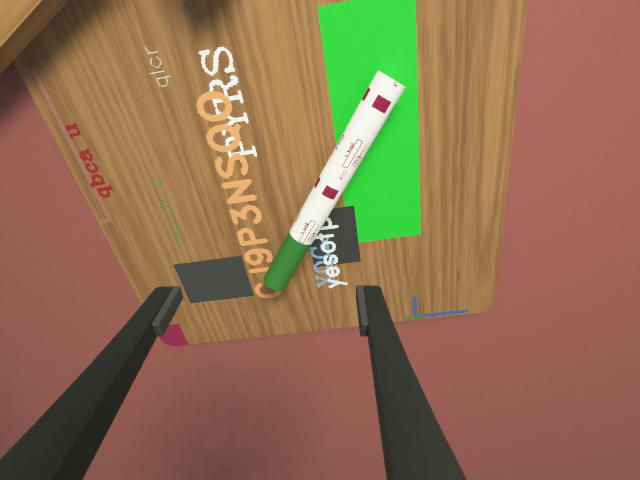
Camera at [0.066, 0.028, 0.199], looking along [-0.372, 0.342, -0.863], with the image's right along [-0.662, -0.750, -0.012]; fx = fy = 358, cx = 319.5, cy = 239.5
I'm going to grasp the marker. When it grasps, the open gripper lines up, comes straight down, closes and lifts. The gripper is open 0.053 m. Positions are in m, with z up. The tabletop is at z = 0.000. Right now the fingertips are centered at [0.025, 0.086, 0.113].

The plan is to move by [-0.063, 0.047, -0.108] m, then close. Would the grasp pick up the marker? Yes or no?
No
